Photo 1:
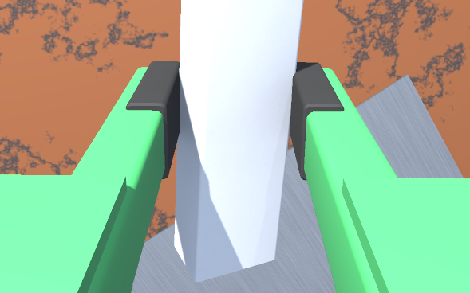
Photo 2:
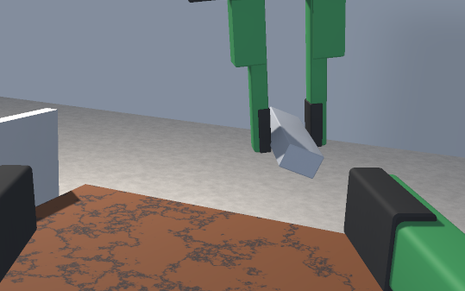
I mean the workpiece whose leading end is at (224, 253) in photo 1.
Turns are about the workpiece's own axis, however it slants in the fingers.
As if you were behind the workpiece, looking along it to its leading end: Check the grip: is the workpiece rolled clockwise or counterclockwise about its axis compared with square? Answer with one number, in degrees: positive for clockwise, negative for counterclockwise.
-26.6

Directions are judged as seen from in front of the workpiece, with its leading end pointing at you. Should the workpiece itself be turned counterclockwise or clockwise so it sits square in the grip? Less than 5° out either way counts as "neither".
counterclockwise
